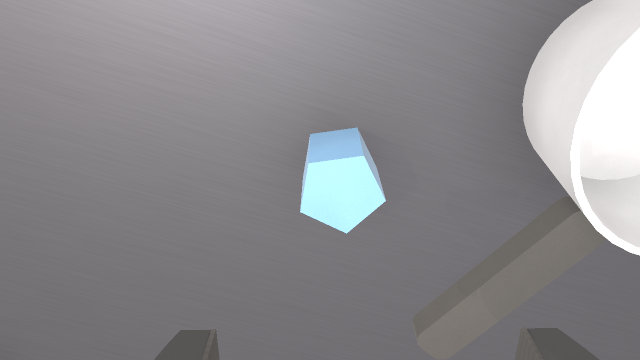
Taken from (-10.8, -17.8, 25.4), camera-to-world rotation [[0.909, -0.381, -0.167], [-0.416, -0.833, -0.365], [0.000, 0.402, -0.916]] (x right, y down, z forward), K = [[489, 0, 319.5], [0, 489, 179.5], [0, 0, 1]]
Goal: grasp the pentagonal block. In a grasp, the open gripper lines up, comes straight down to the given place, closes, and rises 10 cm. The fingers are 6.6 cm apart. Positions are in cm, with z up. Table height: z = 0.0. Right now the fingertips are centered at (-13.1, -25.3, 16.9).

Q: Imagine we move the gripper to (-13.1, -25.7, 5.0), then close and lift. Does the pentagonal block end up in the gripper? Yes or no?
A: No

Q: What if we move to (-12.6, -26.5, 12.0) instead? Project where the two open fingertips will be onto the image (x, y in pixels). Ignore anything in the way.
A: (279, 259) and (484, 258)

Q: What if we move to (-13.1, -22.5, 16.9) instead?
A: (149, 248) and (479, 246)

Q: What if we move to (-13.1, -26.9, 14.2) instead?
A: (263, 319) and (496, 317)
